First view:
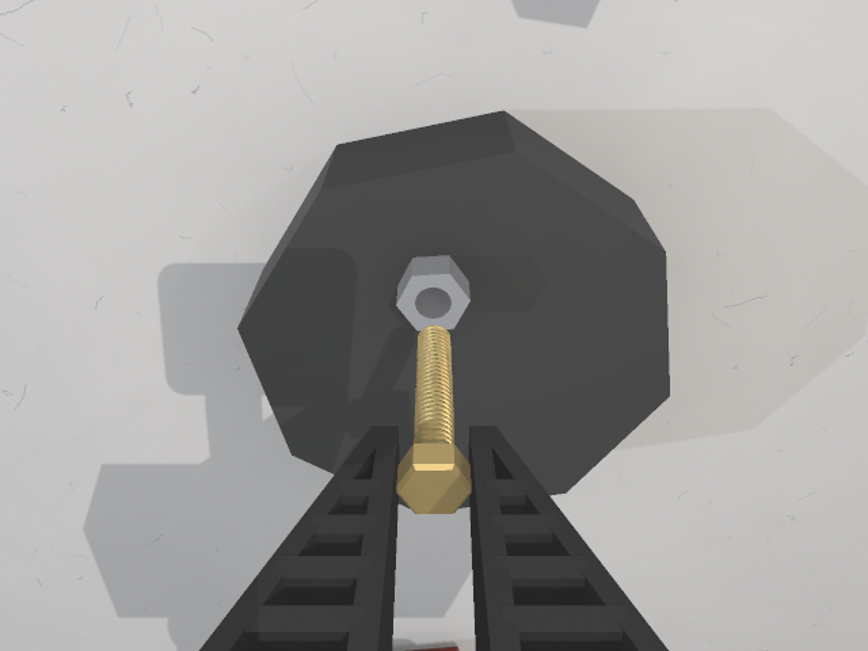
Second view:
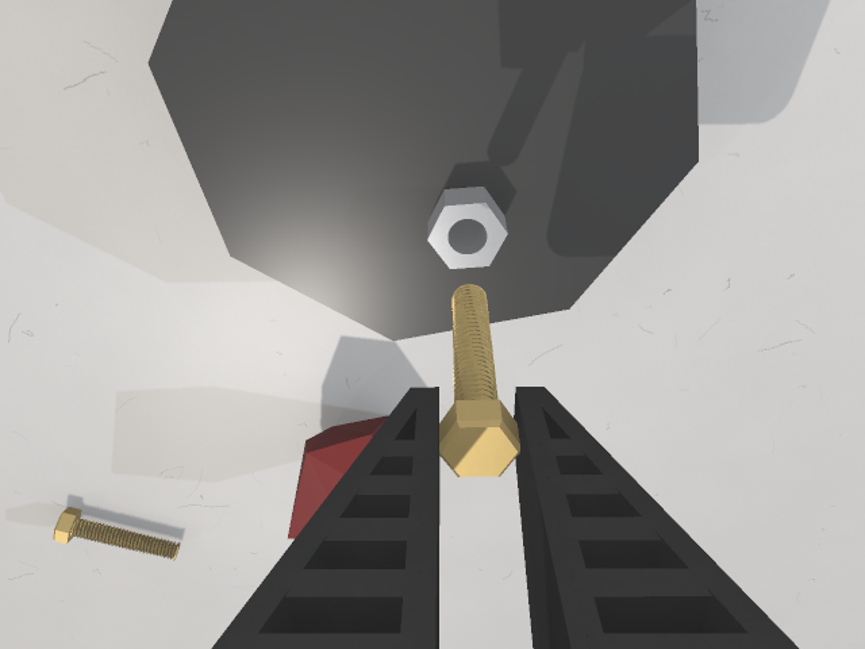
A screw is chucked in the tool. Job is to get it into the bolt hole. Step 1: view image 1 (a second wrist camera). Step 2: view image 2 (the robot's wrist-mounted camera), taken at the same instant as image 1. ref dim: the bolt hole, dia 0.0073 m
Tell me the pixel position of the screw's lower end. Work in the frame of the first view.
(434,338)
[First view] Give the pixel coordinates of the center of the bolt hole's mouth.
(433,303)
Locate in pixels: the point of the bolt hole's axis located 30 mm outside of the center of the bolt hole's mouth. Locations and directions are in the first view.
(433,397)
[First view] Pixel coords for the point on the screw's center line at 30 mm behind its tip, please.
(434,457)
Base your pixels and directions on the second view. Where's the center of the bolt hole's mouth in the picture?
(467,236)
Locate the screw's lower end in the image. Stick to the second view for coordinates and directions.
(469,298)
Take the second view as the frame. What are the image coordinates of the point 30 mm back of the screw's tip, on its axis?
(477,416)
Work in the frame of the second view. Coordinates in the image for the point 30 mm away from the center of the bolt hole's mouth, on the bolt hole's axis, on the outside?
(473,325)
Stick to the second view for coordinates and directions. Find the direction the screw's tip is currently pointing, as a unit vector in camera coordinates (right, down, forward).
[0.01, -0.54, 0.84]
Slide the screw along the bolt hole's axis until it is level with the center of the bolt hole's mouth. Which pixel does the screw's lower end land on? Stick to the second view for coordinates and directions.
(466,251)
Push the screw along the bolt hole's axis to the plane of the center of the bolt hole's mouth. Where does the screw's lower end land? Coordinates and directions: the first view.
(434,290)
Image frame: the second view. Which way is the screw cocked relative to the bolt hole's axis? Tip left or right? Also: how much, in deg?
0°
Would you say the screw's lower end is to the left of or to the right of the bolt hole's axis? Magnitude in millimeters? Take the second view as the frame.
left, 0.4 mm
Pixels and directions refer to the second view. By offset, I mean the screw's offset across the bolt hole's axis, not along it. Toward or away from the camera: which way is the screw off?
Away from the camera
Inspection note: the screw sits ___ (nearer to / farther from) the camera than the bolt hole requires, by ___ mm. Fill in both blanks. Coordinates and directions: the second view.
Farther from, 3.0 mm
